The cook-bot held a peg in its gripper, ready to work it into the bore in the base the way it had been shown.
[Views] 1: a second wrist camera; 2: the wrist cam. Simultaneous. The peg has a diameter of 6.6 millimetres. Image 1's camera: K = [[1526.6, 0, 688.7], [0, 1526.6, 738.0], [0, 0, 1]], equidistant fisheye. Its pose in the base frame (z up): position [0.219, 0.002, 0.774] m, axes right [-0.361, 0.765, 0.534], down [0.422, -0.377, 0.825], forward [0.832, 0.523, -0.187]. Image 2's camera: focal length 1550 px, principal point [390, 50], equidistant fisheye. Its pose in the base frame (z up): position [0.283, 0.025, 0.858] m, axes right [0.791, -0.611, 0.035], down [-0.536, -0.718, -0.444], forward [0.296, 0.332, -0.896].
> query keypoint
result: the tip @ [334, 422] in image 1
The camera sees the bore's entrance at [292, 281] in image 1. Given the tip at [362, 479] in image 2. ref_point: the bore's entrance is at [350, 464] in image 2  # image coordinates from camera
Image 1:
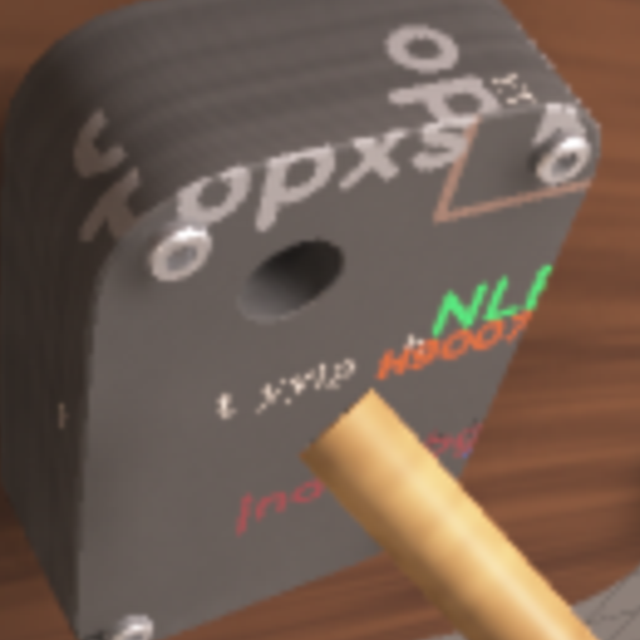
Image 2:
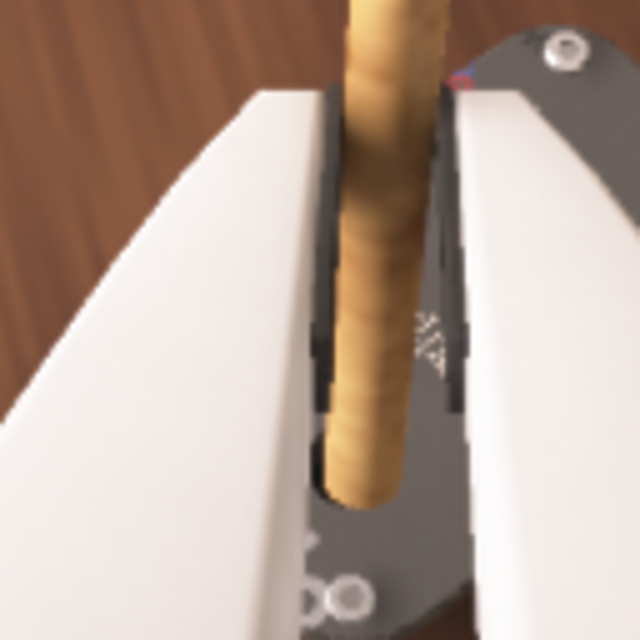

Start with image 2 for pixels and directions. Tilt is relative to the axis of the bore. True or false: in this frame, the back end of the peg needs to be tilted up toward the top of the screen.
False
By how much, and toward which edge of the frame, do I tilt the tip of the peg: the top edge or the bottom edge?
31° toward the top edge
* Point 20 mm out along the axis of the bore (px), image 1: [423, 495]
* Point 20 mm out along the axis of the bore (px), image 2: [353, 417]
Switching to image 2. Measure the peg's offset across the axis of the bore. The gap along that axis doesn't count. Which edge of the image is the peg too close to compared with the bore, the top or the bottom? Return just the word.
bottom
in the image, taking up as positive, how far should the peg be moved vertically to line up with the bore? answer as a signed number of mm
+4 mm
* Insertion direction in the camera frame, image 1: [-0.53, -0.82, 0.19]
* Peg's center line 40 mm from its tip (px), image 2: [392, 89]
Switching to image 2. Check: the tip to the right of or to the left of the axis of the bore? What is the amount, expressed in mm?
Right, 1 mm
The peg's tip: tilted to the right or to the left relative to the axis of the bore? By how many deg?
Left, 2°
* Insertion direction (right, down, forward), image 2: [-0.03, 0.44, 0.90]
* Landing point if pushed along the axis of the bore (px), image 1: [249, 279]
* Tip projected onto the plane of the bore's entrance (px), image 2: [360, 505]
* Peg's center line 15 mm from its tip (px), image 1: [483, 586]
